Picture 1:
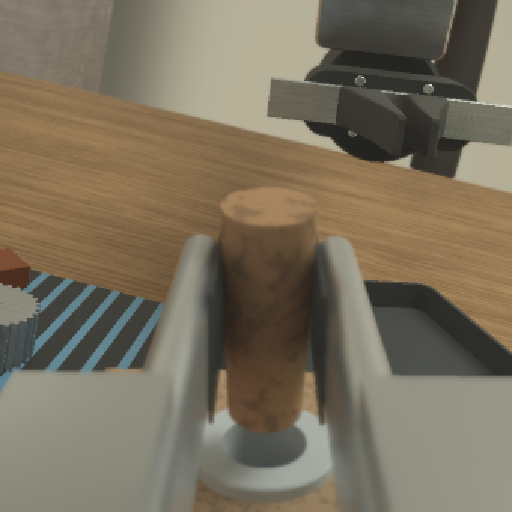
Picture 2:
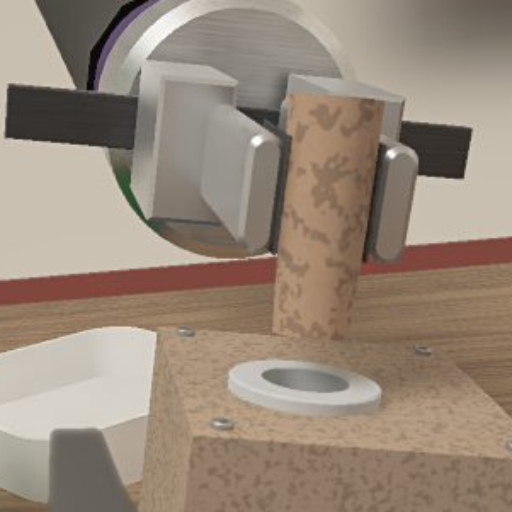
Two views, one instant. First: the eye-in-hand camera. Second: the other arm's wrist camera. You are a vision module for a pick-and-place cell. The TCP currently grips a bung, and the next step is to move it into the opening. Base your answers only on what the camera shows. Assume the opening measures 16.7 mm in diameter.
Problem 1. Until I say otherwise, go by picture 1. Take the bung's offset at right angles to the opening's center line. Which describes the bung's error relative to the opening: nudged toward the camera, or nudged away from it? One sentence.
It's nudged toward the camera.
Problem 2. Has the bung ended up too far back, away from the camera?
No
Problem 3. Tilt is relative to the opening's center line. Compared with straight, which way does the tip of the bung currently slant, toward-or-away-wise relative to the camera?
Away from the camera
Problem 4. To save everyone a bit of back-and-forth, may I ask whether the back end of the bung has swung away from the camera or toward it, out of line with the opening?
Toward
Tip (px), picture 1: (264, 407)
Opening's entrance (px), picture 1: (264, 441)
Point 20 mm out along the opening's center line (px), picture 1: (265, 348)
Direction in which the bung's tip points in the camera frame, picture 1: [-0.02, 0.95, 0.32]
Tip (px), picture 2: (310, 334)
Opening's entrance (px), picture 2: (305, 379)
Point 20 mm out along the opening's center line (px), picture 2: (321, 273)
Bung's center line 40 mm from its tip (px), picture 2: (335, 110)
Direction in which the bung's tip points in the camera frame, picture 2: [-0.08, 0.96, 0.27]
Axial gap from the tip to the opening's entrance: 8.3 mm
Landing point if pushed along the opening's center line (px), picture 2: (304, 377)
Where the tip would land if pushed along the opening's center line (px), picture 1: (264, 446)
